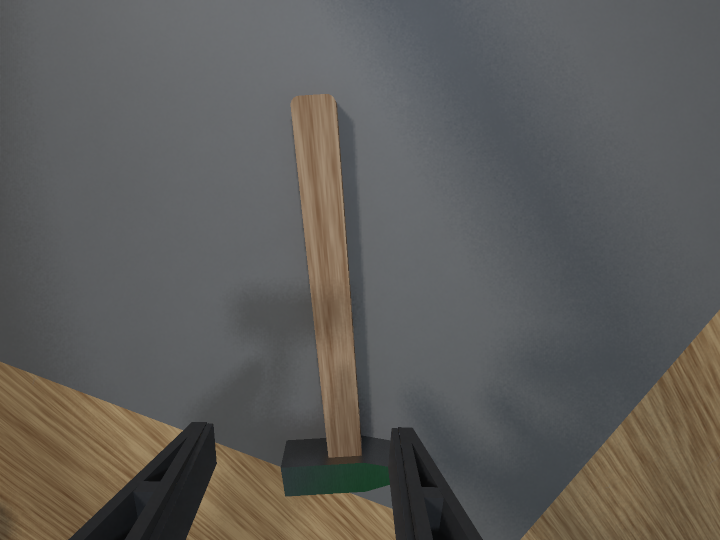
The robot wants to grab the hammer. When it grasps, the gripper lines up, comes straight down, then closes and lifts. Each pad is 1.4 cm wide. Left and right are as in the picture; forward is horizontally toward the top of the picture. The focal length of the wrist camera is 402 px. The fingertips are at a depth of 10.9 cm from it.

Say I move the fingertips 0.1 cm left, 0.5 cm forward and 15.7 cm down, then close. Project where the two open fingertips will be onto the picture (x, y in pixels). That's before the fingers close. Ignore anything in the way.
(292, 256) and (366, 259)

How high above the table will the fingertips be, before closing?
1.2 cm

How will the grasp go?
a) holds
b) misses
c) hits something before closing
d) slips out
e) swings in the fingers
e
